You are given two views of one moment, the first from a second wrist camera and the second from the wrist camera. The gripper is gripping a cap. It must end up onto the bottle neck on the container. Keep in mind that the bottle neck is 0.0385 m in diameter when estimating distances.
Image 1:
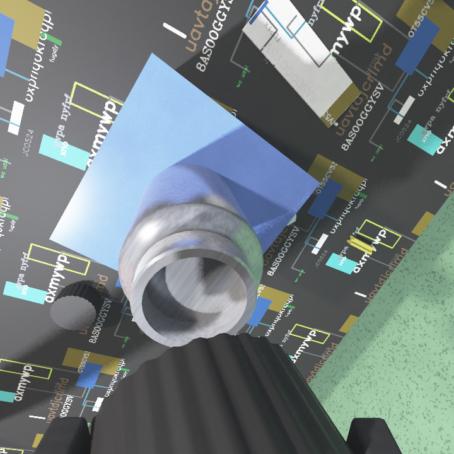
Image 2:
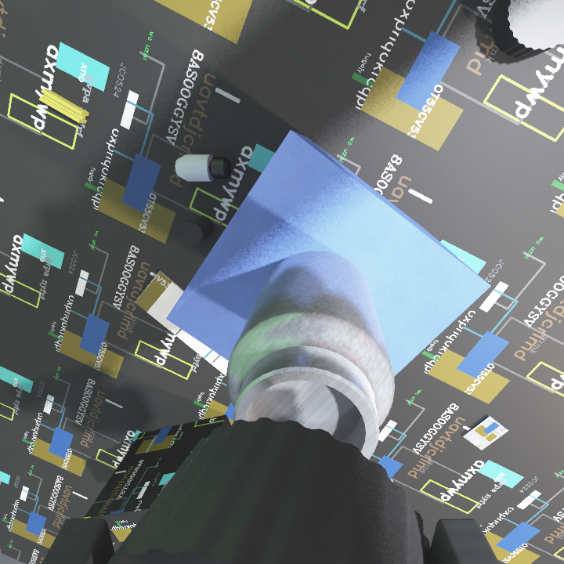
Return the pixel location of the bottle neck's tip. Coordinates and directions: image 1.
(195, 303)
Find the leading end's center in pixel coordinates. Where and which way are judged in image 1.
(203, 414)
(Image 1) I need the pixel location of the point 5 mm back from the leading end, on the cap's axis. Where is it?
(209, 437)
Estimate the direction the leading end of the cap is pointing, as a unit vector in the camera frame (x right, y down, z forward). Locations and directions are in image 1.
[-0.34, -0.41, 0.85]
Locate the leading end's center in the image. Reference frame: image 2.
(294, 525)
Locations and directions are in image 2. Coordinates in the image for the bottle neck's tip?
(304, 431)
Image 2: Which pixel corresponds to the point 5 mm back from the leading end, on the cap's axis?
(285, 553)
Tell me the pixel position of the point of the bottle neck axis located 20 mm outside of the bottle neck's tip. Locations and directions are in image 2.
(297, 501)
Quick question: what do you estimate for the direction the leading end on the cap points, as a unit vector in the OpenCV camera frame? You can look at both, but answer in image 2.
[0.32, -0.30, 0.90]
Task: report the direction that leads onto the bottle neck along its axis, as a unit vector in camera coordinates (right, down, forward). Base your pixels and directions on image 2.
[0.12, -0.35, 0.93]
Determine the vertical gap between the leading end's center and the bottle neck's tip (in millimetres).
29.8
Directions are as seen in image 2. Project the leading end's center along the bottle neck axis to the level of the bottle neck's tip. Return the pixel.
(305, 411)
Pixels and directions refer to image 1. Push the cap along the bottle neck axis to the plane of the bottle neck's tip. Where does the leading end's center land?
(196, 320)
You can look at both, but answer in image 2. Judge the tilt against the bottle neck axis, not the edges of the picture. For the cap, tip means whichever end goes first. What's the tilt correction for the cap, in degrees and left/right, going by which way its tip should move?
11° left
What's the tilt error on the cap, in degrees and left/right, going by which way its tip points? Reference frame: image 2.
11° right
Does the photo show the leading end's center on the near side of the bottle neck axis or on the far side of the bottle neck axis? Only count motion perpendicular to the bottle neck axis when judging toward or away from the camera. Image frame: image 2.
near side
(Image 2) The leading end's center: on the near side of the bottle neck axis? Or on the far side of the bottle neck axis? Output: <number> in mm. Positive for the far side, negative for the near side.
-6.5
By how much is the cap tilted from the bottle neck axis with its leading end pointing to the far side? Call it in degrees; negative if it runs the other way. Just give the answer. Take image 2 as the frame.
1
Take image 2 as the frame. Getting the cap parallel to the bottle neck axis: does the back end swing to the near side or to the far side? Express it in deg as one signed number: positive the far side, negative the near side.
1
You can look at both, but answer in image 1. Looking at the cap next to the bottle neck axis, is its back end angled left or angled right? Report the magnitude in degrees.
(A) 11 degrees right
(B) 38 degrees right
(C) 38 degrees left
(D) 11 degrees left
A
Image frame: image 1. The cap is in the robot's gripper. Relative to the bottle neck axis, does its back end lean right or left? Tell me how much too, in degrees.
11 degrees right
